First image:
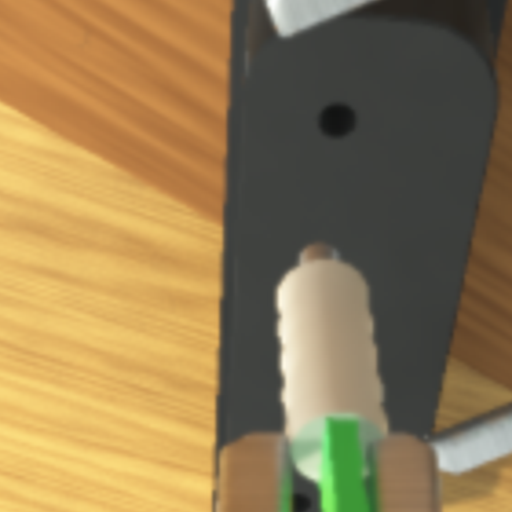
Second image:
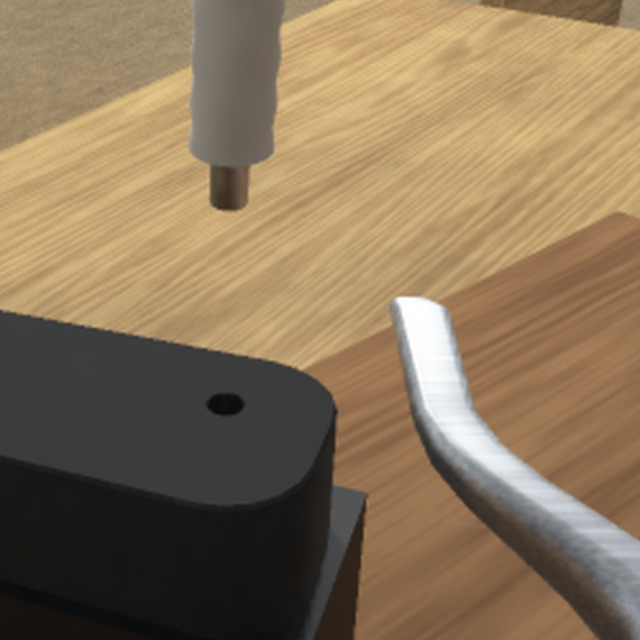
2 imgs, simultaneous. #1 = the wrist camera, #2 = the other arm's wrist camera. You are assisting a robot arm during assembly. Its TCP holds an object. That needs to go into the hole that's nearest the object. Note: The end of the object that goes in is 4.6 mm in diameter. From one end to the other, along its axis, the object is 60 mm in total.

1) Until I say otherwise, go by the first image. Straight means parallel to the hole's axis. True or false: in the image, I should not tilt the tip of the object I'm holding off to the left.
True

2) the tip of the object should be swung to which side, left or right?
right

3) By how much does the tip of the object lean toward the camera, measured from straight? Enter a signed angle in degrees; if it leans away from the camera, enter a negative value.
-4°

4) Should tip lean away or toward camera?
toward

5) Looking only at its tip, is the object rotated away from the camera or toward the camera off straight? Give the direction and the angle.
Away from the camera, 4°

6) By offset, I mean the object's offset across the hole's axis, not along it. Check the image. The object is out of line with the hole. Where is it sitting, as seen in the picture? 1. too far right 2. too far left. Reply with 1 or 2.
2

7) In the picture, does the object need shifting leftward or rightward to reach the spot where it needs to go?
It needs shifting rightward.

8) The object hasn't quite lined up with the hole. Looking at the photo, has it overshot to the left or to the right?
It has overshot to the left.
